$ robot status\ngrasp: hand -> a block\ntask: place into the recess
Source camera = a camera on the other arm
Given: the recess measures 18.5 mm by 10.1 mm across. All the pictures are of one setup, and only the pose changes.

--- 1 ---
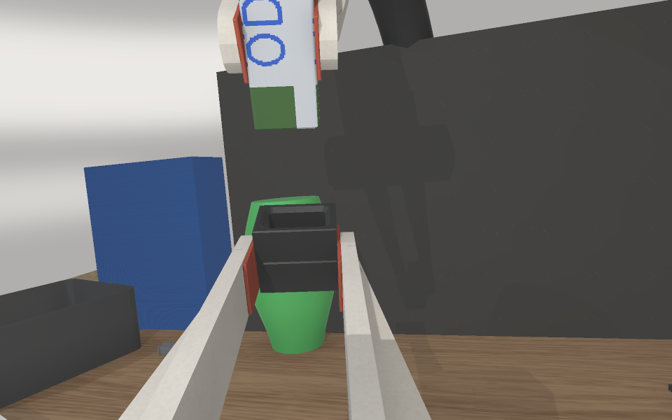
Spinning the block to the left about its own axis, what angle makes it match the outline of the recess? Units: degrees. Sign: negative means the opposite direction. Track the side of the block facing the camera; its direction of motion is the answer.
0

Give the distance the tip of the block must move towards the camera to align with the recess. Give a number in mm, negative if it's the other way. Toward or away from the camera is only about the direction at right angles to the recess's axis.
0

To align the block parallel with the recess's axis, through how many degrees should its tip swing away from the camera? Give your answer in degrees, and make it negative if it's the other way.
0

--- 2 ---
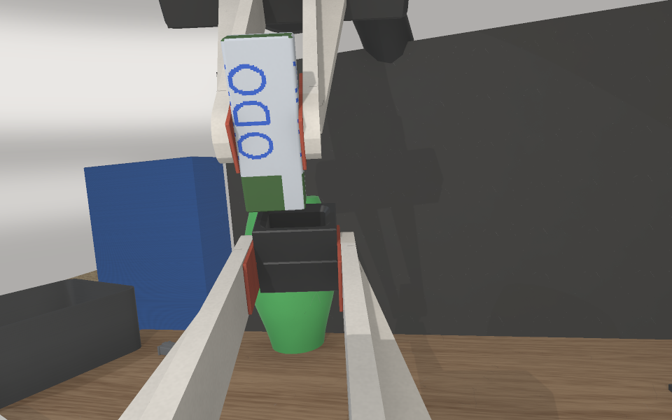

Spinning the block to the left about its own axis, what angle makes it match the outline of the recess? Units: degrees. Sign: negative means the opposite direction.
2

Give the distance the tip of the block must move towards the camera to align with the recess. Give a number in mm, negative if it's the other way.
-1

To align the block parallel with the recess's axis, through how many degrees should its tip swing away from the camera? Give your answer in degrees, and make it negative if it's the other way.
1

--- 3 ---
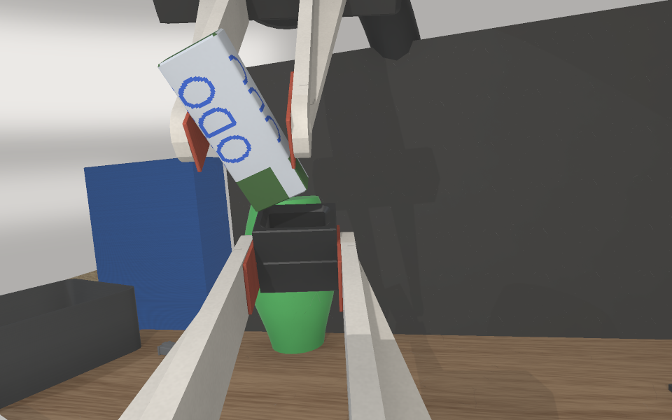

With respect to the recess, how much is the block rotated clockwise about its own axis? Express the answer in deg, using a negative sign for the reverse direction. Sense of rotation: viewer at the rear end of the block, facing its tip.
0

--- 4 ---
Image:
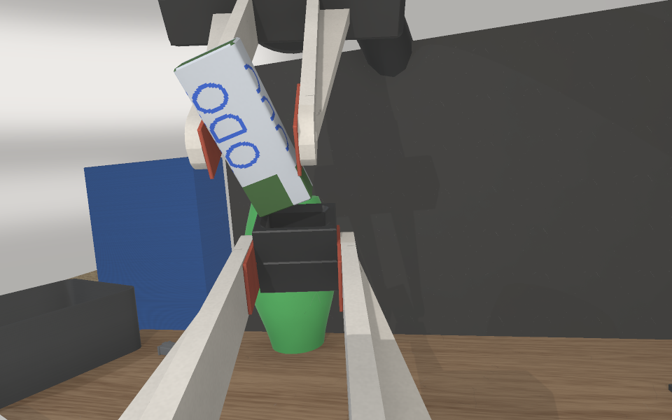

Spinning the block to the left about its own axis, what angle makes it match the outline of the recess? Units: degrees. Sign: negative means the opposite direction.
0

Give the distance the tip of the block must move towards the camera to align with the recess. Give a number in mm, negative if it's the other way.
1

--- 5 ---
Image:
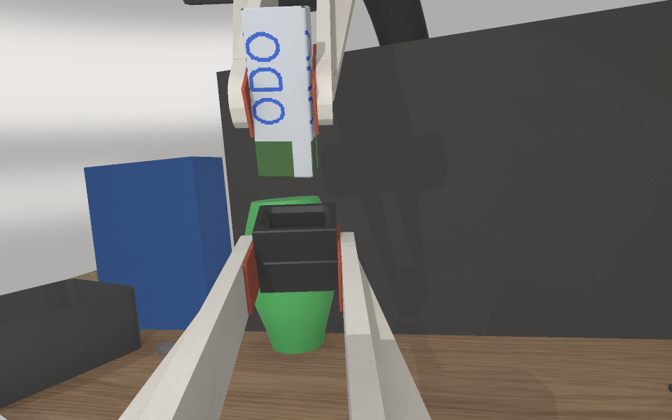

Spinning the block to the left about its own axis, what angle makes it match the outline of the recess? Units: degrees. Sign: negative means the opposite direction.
-7

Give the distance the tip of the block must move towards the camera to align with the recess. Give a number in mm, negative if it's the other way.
9

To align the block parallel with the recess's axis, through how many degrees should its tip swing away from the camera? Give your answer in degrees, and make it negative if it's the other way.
4

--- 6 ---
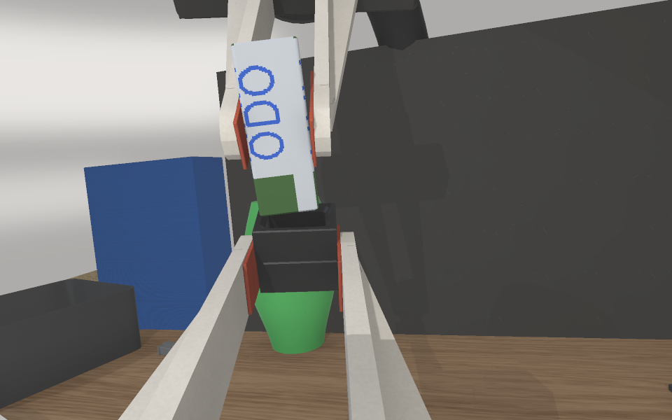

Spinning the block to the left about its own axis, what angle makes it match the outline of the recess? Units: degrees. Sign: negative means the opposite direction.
3

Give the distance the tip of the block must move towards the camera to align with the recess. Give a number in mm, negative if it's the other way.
-2

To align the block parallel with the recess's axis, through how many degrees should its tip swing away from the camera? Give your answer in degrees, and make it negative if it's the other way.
11

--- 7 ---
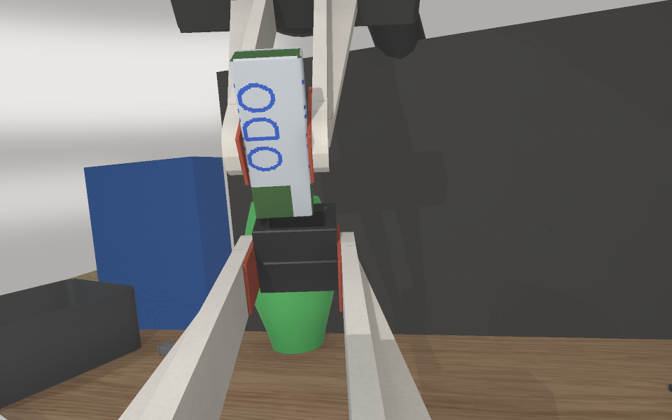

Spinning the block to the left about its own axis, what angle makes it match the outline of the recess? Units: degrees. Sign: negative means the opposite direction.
1

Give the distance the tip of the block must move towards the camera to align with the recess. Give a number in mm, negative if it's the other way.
1

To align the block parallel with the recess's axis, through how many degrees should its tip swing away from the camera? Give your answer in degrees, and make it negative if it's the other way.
-5

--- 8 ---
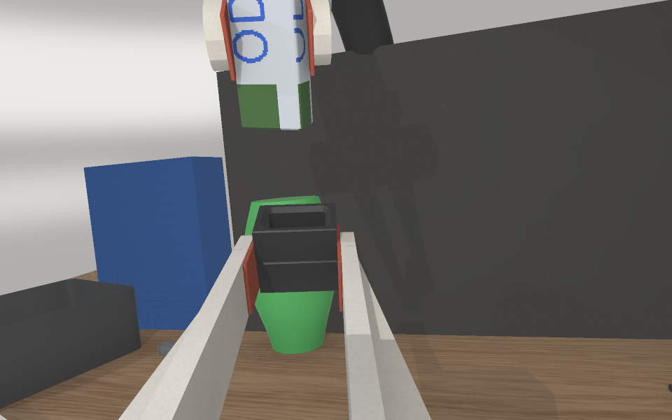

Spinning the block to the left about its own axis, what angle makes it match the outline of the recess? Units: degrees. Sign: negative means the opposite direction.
-17

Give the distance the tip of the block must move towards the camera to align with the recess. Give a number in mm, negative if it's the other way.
-3

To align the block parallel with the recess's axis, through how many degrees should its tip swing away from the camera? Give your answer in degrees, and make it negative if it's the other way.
5
